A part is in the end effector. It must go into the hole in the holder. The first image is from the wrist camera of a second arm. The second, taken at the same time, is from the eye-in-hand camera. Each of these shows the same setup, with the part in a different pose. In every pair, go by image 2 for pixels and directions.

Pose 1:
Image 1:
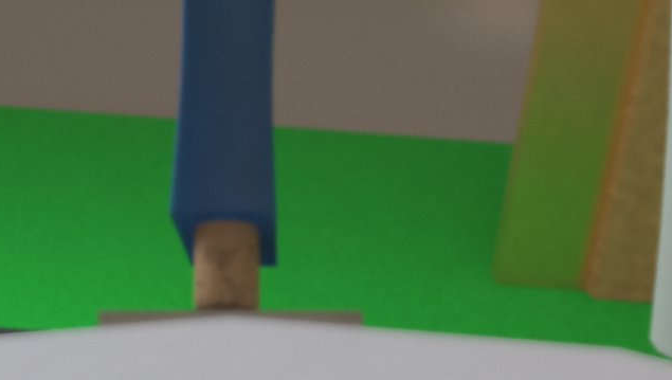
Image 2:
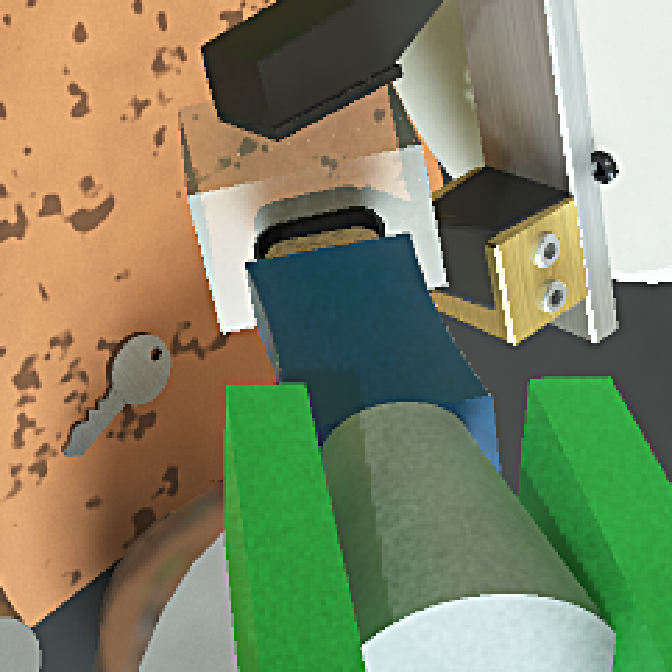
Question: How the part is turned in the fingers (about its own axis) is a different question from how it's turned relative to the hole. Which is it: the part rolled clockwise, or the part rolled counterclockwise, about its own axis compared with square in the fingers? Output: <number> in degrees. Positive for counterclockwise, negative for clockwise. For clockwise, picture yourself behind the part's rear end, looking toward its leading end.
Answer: 9

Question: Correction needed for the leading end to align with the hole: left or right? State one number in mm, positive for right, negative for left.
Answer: 0.0

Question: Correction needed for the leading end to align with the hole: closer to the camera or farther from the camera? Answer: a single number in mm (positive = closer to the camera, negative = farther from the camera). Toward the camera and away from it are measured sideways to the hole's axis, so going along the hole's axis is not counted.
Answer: 0.2

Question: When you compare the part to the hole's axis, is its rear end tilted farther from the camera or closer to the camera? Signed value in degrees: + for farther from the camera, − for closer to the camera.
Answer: -1

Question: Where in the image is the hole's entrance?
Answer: [319, 241]

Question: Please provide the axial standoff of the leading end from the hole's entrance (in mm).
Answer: 2.6 mm

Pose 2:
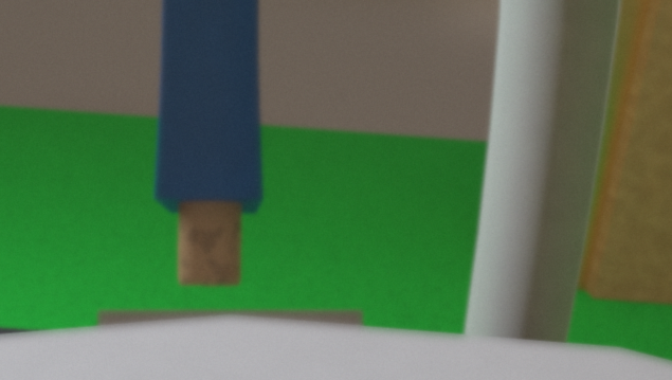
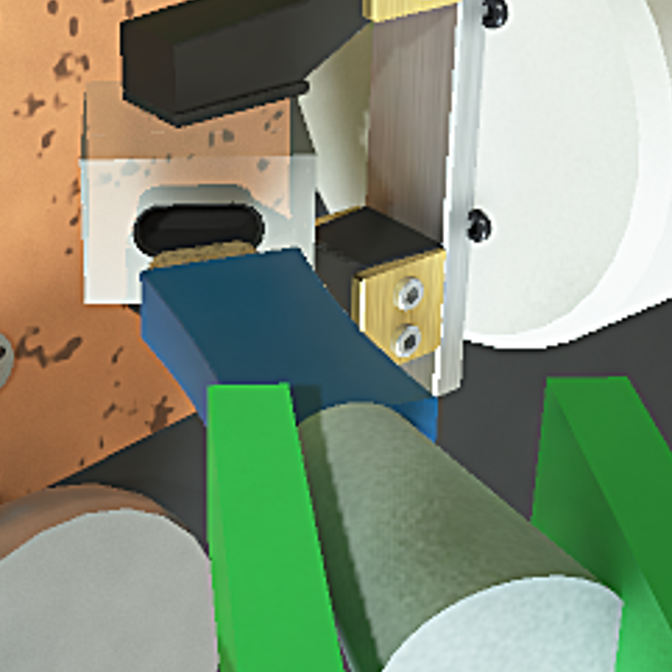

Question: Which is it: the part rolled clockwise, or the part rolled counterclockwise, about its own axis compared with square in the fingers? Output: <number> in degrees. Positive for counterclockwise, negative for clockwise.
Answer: 0

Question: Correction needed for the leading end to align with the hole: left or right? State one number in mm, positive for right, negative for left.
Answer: 0.2

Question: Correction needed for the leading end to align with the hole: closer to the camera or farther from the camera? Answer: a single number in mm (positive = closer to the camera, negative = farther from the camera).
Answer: 1.8

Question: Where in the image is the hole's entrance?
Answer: [198, 231]

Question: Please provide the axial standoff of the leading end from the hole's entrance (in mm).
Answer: 5.9 mm

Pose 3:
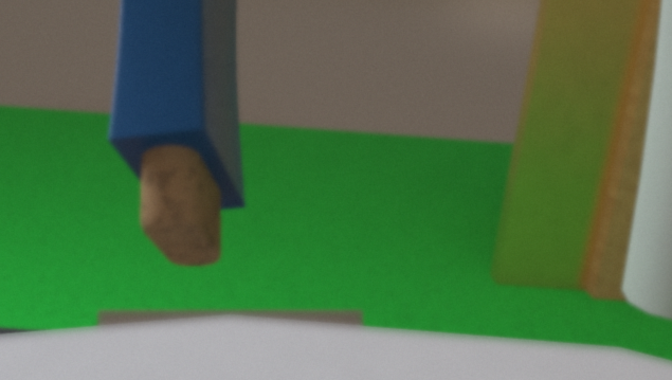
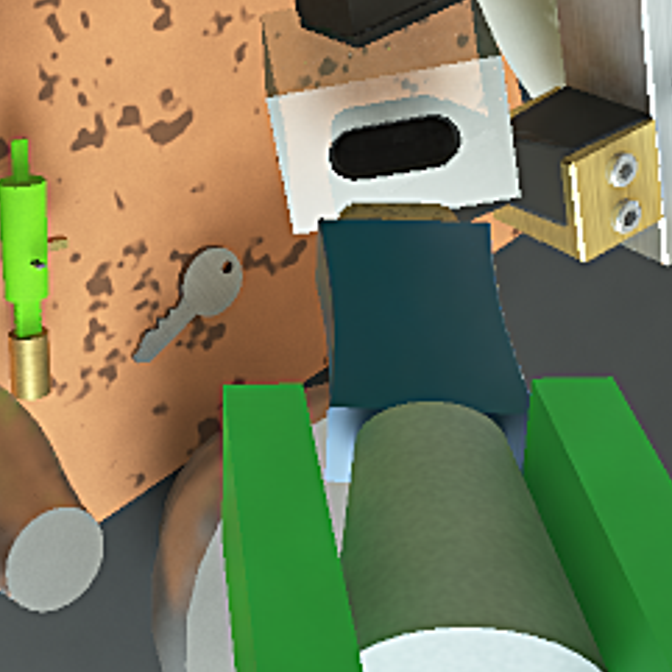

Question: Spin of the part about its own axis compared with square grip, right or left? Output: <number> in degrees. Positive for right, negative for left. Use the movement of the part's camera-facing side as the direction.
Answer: 0

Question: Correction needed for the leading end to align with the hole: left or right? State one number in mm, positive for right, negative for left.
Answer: 1.7

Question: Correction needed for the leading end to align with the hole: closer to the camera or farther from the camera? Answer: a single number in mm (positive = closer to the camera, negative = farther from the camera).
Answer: 4.5

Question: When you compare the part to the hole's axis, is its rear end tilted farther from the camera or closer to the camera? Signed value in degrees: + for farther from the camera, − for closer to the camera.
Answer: 1

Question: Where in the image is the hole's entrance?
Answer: [394, 148]

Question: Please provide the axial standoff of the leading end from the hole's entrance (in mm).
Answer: 10.2 mm
